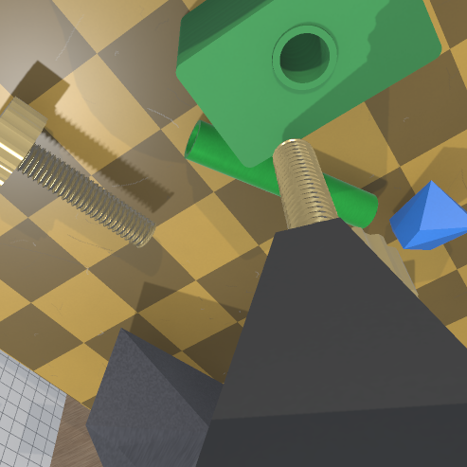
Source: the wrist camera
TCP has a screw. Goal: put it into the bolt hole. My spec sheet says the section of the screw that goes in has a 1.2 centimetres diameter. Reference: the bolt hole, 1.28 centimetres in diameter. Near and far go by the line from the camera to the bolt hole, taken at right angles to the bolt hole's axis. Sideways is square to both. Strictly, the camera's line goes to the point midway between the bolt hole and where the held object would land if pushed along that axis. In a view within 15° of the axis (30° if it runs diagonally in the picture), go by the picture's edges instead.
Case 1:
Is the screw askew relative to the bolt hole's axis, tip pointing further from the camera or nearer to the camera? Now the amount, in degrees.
0 degrees
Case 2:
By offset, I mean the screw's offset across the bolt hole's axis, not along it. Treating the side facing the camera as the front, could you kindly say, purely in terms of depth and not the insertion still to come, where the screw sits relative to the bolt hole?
Behind it
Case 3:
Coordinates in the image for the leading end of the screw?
[293, 156]
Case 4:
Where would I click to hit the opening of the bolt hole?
[304, 58]
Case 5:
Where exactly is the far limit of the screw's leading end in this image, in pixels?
[300, 173]
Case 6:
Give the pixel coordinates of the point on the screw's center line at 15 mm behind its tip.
[302, 185]
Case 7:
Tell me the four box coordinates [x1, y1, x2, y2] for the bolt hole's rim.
[279, 33, 329, 83]
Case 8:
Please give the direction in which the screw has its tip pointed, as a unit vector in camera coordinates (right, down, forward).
[-0.08, -0.59, 0.80]
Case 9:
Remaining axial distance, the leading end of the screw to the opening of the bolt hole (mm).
4.8 mm
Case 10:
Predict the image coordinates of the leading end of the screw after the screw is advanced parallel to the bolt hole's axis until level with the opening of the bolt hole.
[291, 148]
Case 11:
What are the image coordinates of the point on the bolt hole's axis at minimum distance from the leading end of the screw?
[307, 65]
